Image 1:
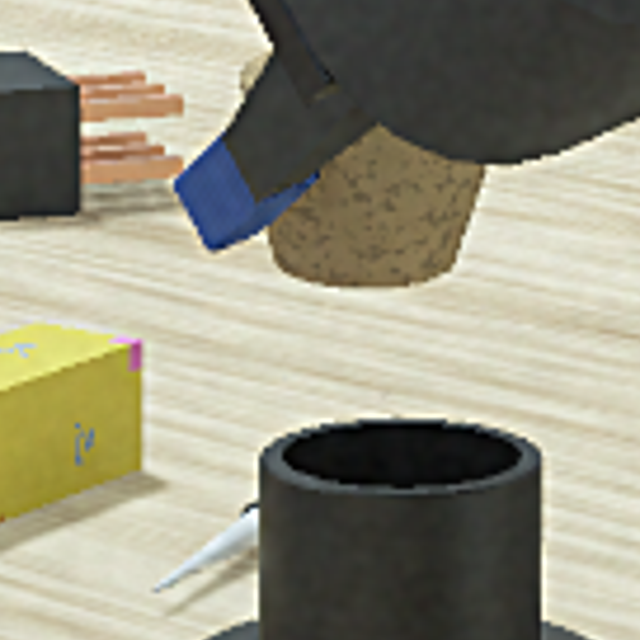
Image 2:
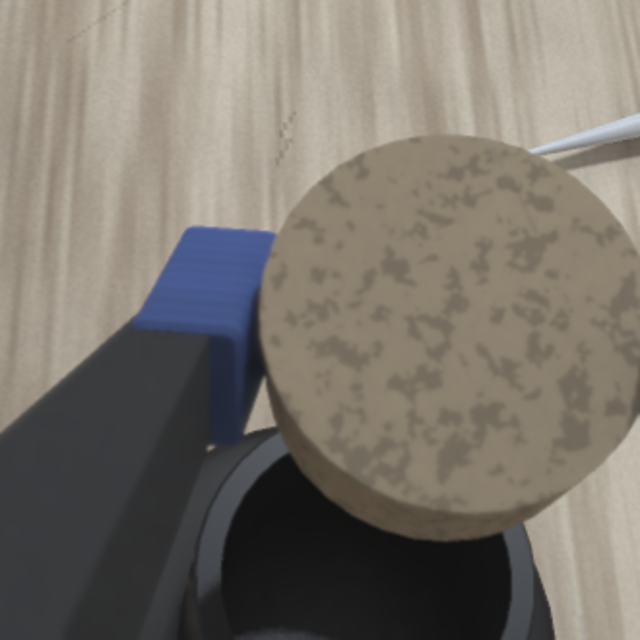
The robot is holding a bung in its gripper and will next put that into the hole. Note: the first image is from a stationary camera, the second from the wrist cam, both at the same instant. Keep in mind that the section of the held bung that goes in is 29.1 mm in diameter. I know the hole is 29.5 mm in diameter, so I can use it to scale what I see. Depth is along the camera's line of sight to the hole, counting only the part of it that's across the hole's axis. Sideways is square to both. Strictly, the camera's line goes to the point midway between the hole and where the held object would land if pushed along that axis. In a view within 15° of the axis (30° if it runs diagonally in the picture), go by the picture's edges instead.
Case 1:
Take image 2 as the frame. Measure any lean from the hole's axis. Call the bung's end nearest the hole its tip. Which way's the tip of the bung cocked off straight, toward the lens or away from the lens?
Away
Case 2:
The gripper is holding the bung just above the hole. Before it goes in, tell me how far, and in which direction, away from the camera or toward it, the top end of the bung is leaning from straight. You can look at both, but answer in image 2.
6 degrees, toward the camera
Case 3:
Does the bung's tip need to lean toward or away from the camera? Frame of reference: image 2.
It needs to lean toward the camera.
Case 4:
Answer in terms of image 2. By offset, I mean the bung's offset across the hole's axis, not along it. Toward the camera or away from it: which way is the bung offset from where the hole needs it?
Away
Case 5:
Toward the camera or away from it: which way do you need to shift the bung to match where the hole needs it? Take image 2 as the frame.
Toward
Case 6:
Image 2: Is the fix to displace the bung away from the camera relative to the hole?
No
